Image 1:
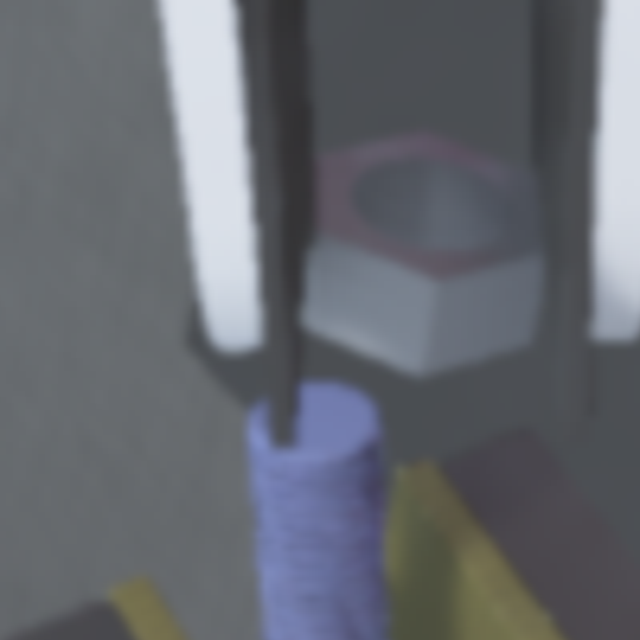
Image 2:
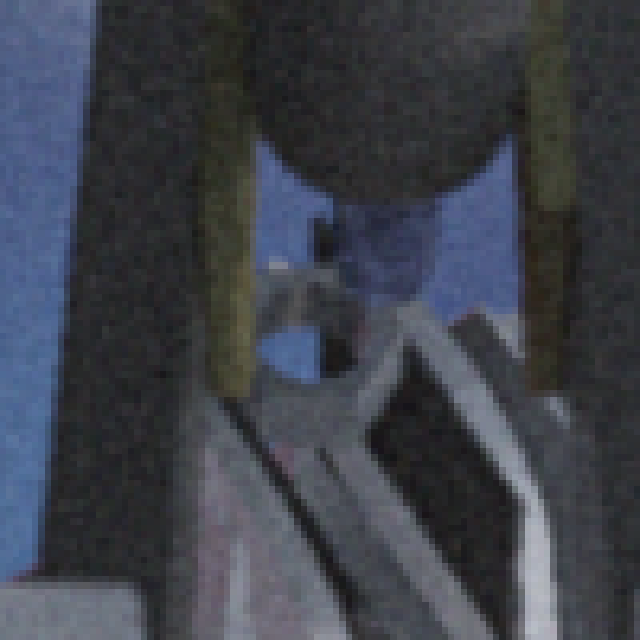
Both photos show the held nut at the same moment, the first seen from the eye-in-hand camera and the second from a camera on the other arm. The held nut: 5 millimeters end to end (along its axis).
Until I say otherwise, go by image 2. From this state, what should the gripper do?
Tilt the held nut's back end 6° right and 8° away from the camera, pivoting on its leading end. Move the held nut 4.4 mm right and 1.5 mm away from the camera. Then push it straight on.
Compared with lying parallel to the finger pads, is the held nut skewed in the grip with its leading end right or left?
right
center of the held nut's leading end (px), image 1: (414, 301)
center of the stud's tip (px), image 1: (314, 418)
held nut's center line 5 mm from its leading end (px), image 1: (430, 205)
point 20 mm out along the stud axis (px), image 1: (289, 3)
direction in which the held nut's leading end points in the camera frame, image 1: [-0.13, 0.76, 0.64]
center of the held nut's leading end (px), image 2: (312, 330)
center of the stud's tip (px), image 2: (386, 263)
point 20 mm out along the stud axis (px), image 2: (386, 403)
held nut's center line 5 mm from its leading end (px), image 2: (305, 375)
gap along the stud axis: 5.5 mm
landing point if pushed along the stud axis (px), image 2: (310, 290)
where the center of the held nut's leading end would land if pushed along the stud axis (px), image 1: (416, 404)
